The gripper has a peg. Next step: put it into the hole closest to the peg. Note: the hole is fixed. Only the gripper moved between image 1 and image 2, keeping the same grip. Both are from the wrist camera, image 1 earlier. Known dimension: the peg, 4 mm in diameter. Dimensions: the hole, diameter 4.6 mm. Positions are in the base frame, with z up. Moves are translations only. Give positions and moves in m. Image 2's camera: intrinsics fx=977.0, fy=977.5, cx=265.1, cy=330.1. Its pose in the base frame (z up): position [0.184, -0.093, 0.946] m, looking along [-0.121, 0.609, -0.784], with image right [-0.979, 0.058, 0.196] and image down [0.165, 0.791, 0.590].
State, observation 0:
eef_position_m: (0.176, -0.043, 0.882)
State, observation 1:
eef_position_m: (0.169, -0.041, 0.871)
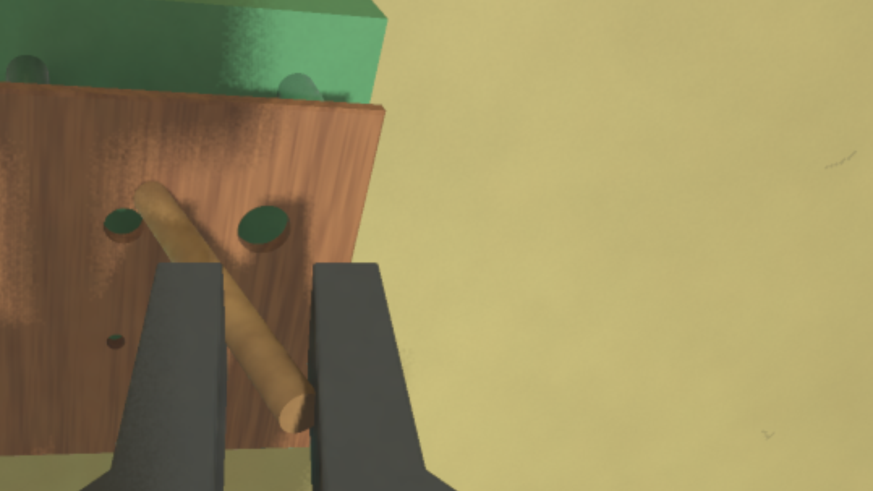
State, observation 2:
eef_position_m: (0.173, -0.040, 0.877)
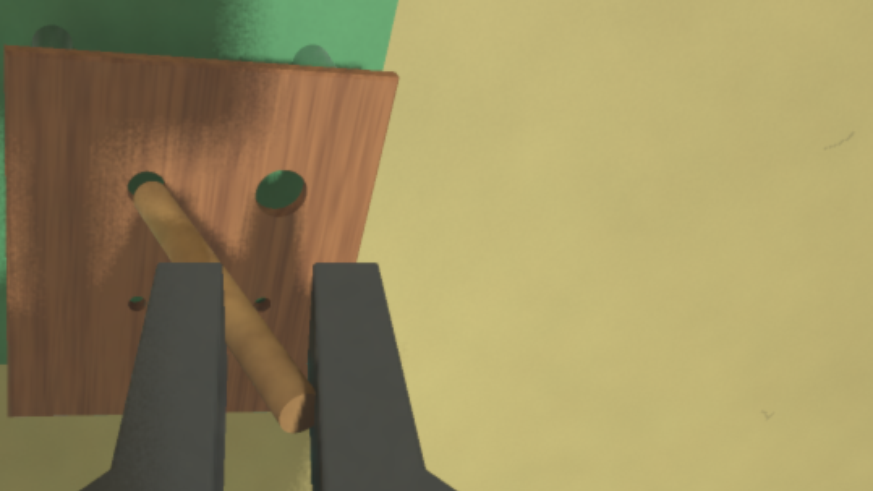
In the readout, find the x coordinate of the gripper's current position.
0.173
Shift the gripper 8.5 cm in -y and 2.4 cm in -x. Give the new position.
(0.149, -0.125, 0.877)
